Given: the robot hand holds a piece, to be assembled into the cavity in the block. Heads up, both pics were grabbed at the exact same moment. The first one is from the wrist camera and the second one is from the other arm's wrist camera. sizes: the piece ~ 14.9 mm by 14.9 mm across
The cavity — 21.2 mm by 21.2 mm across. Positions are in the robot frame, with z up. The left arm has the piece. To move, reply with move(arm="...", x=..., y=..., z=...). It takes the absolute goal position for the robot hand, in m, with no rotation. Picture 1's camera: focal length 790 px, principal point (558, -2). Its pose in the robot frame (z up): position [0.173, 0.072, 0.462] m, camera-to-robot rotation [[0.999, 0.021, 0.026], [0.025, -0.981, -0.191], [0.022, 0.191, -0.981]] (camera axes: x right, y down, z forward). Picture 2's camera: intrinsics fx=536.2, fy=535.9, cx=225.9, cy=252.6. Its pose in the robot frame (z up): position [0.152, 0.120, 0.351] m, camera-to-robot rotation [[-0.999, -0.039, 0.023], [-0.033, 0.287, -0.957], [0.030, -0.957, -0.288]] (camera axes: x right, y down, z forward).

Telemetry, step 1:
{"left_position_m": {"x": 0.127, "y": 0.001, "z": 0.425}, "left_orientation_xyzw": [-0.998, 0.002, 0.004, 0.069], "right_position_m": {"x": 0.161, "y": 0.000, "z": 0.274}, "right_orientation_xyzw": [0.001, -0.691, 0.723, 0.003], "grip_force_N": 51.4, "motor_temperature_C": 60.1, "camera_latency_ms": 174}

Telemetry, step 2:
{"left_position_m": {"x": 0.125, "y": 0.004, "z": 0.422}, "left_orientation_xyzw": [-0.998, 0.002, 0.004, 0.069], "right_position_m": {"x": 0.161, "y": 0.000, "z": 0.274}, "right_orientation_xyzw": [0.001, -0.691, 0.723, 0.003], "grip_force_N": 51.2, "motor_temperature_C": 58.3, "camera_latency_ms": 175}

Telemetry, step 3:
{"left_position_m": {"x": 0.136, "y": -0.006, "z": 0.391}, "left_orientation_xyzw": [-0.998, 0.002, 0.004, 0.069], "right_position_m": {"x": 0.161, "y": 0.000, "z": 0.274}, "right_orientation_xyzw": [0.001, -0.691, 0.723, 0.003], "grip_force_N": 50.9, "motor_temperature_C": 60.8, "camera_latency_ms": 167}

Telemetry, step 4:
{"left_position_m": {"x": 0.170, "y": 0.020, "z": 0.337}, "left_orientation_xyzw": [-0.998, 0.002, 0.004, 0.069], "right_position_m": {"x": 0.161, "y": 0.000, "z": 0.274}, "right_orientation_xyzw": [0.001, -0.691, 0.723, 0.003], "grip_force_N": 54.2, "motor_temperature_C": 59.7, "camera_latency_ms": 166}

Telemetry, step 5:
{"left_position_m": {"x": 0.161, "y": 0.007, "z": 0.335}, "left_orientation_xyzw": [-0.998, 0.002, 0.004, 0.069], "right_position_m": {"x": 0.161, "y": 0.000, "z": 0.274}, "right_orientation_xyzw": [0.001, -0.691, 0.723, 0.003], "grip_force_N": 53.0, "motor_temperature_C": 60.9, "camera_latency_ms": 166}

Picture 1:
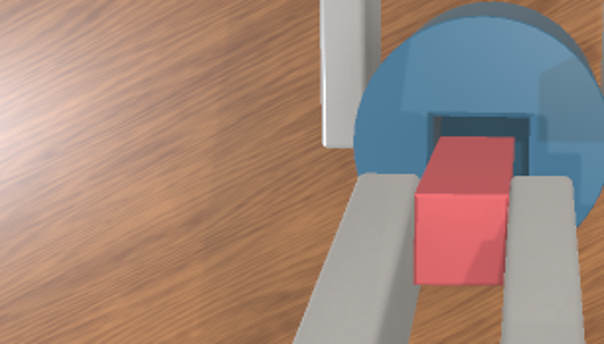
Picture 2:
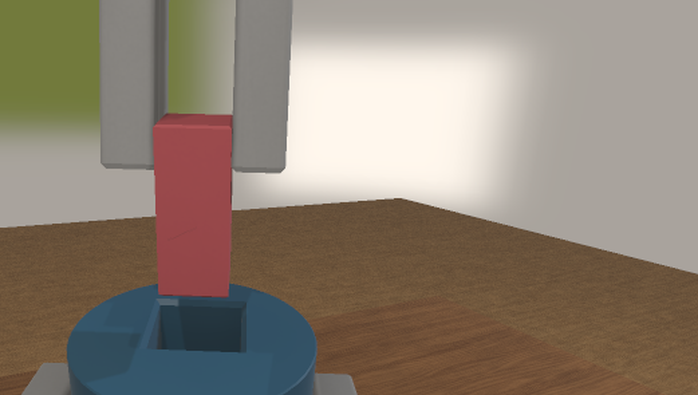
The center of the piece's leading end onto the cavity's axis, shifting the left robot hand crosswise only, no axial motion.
move(arm="left", x=0.161, y=0.005, z=0.335)
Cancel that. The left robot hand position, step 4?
{"x": 0.170, "y": 0.020, "z": 0.337}
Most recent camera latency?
166 ms
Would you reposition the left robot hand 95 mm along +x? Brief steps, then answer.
Now at {"x": 0.161, "y": 0.007, "z": 0.335}
Move by {"x": 0.095, "y": 0.000, "z": 0.000}
x: 0.161 + 0.095 = 0.256
y: 0.007 + 0.000 = 0.007
z: 0.335 + 0.000 = 0.335
So: move(arm="left", x=0.256, y=0.007, z=0.335)
